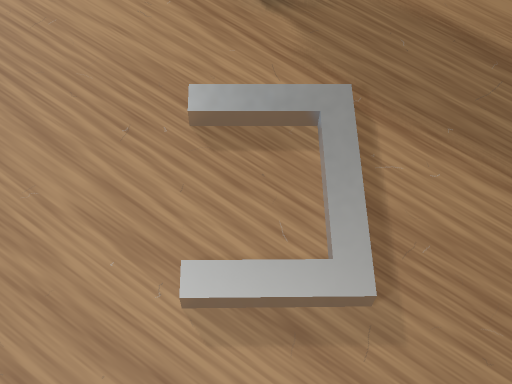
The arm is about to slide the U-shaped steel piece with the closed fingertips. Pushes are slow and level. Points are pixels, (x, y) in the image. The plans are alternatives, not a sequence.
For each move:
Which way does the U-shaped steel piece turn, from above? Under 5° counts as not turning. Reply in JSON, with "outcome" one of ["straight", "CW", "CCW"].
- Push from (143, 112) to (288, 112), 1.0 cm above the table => {"outcome": "CW"}
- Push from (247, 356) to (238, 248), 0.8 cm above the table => {"outcome": "CW"}
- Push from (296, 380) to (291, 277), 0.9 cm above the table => {"outcome": "straight"}
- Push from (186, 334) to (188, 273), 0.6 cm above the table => {"outcome": "CW"}
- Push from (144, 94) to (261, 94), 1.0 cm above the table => {"outcome": "CW"}
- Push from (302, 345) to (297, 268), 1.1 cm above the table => {"outcome": "straight"}
